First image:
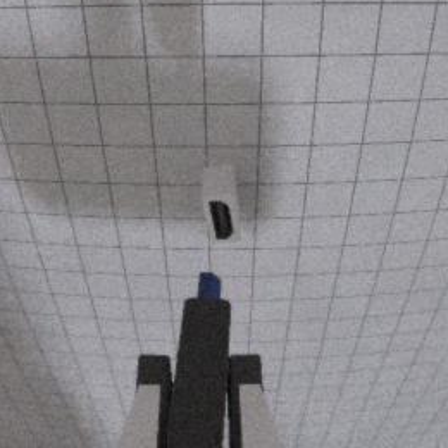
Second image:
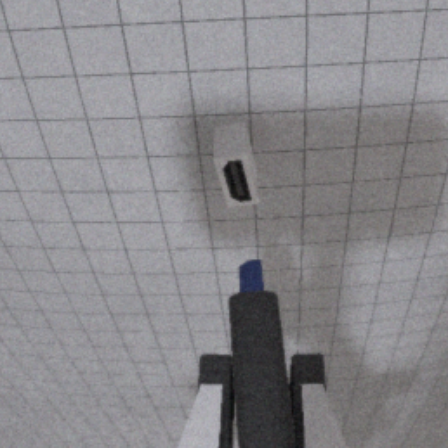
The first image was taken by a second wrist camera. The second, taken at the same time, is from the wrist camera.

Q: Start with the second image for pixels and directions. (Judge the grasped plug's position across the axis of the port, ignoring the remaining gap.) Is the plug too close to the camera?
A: No.

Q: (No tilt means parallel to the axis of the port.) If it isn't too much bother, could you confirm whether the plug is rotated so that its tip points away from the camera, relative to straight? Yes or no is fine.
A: No

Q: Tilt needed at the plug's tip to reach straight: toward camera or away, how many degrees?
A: Away, 2°

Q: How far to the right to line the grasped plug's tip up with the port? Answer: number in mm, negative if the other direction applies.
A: -2

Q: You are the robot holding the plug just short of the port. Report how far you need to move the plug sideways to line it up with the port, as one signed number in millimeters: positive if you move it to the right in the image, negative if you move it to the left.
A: -2 mm

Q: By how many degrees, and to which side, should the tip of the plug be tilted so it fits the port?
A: 2° to the right

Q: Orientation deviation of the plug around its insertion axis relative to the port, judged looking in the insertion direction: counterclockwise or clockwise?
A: clockwise
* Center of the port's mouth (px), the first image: [221, 220]
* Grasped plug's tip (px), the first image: [210, 292]
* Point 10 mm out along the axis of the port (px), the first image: [221, 251]
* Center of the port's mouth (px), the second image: [236, 182]
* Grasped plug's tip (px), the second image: [250, 277]
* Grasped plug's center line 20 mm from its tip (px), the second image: [258, 364]
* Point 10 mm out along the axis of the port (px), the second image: [237, 215]
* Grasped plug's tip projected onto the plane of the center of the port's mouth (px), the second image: [247, 190]
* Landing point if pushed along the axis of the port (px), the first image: [212, 211]
